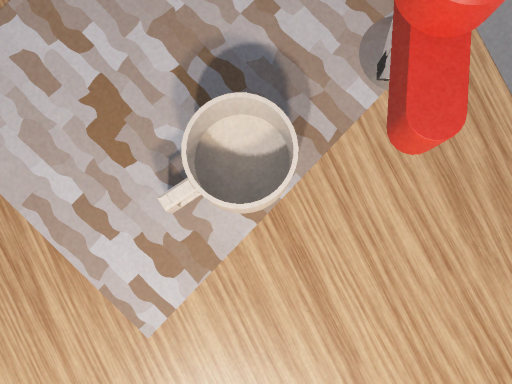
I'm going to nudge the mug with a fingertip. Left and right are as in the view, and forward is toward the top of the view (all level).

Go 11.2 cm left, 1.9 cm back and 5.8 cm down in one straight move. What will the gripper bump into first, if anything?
The mug
